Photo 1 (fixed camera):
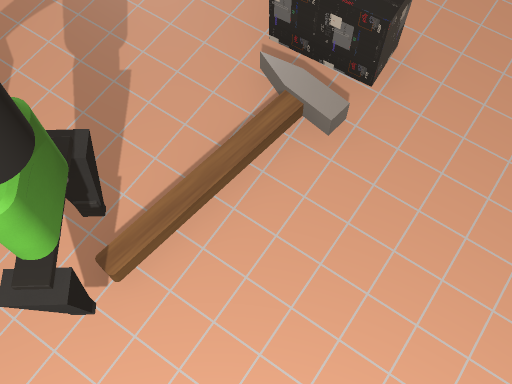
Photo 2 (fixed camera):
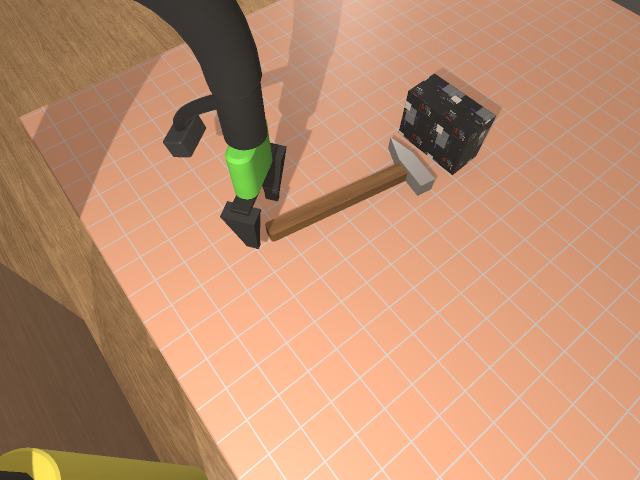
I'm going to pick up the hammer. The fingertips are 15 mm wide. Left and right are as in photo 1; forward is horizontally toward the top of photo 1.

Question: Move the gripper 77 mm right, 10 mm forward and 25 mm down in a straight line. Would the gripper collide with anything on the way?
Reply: Yes
